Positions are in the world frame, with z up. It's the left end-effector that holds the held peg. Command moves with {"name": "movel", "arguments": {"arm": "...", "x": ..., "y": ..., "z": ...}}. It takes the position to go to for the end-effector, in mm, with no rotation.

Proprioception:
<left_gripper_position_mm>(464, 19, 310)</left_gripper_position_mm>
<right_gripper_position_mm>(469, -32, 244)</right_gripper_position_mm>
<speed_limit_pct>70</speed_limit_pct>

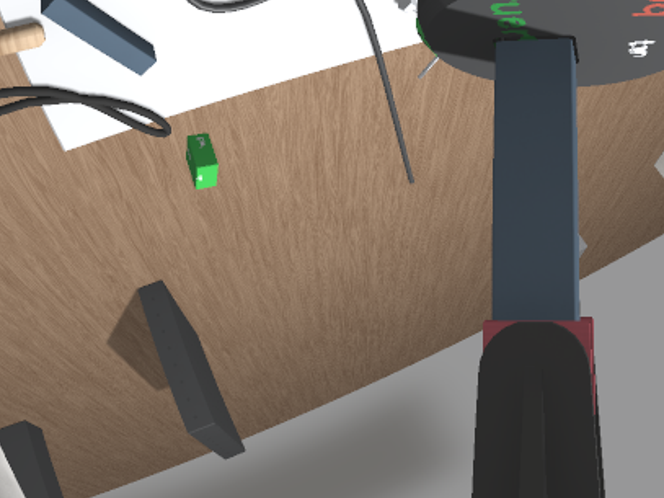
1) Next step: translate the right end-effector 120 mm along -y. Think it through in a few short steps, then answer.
Now at (469, -32, 244)
Move by (0, -120, 0)
x: 469 + 0 = 469
y: -32 - 120 = -152
z: 244 + 0 = 244
=> {"name": "movel", "arguments": {"arm": "right", "x": 469, "y": -152, "z": 244}}
